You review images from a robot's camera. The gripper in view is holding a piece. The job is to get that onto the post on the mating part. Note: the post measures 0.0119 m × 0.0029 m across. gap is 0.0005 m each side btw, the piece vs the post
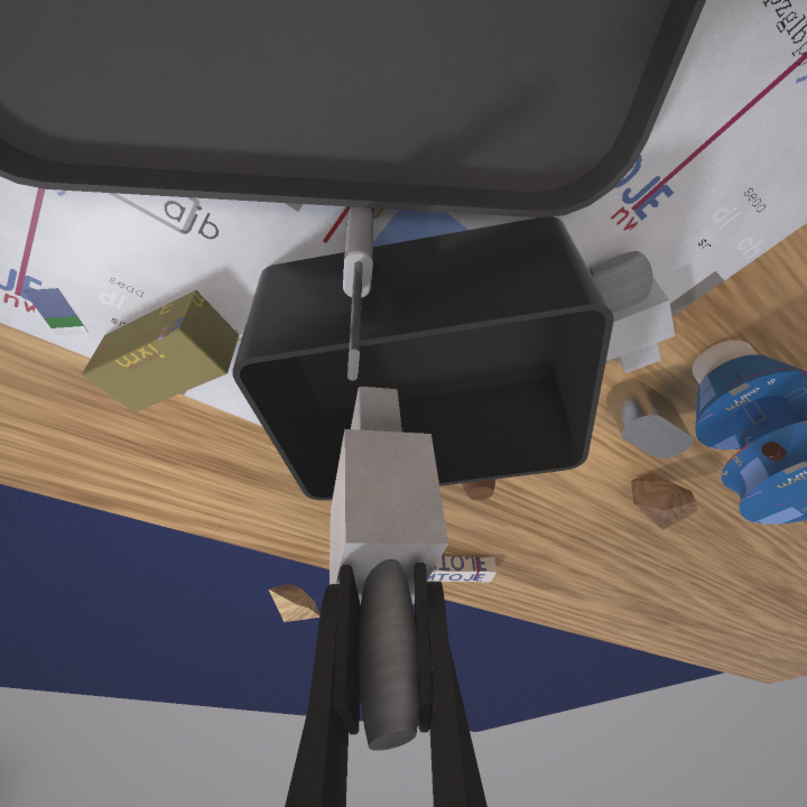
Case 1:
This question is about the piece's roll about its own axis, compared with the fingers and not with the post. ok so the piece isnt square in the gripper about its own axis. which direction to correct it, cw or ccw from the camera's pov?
ccw
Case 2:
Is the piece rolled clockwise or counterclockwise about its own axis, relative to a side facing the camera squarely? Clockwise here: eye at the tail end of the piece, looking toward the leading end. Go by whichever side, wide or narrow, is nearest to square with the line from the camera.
Clockwise
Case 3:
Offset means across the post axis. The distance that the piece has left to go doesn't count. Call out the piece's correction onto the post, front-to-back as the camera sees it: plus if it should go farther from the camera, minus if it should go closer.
+4.4 mm
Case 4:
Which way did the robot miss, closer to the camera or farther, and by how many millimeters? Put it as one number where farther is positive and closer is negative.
-4.4 mm
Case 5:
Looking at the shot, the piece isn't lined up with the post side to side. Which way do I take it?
Left
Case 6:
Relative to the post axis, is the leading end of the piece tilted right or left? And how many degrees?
Left, 3 degrees
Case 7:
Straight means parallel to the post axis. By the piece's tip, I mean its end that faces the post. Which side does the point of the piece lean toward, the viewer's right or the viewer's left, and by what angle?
The viewer's left, 3°
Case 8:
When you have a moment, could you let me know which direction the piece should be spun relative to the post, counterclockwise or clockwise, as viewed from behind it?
Counterclockwise
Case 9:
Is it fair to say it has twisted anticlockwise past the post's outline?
No
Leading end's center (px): [372, 412]
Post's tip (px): [353, 365]
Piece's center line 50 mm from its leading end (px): [385, 628]
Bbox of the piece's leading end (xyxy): [349, 385, 397, 436]
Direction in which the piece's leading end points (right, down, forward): [-0.09, -0.75, 0.66]
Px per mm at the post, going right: 3.6
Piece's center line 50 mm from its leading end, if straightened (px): [371, 627]
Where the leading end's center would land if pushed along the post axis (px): [372, 354]
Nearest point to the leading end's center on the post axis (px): [350, 423]
